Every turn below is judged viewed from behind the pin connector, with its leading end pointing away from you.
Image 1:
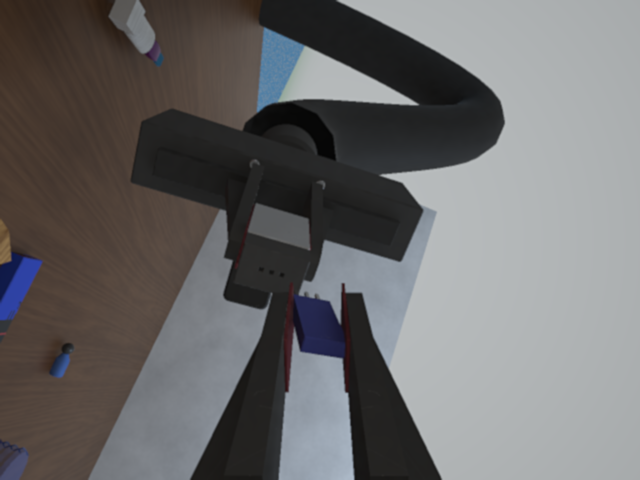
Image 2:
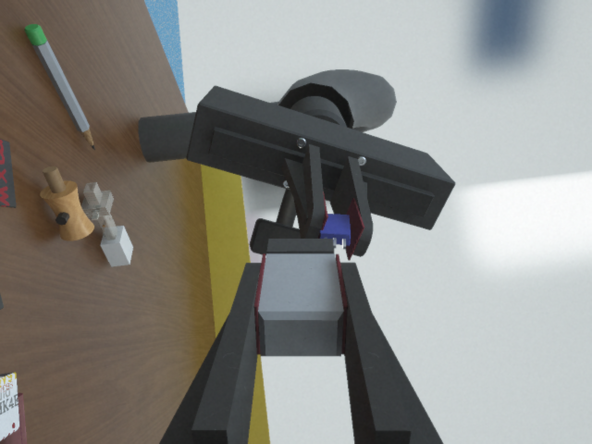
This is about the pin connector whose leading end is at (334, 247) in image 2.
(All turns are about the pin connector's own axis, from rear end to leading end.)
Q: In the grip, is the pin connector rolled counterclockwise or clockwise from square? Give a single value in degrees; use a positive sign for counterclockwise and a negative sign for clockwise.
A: -15

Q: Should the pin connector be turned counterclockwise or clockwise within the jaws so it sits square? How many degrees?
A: Counterclockwise, 15°
